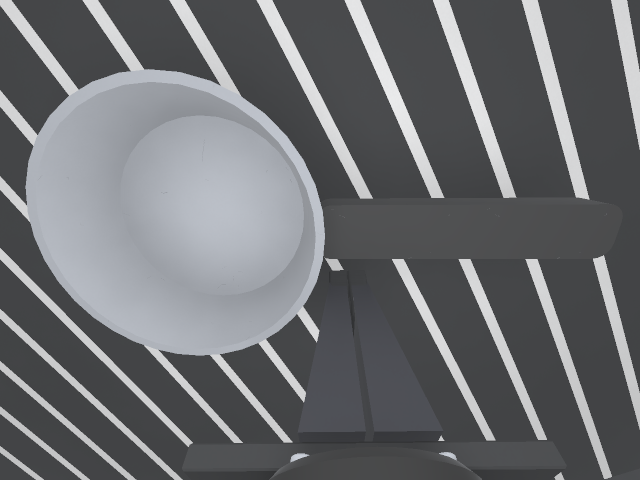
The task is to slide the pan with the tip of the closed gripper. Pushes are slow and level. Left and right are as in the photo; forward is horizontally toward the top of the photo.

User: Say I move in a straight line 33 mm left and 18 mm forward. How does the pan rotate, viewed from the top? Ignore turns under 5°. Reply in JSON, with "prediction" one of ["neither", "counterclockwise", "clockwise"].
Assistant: {"prediction": "neither"}
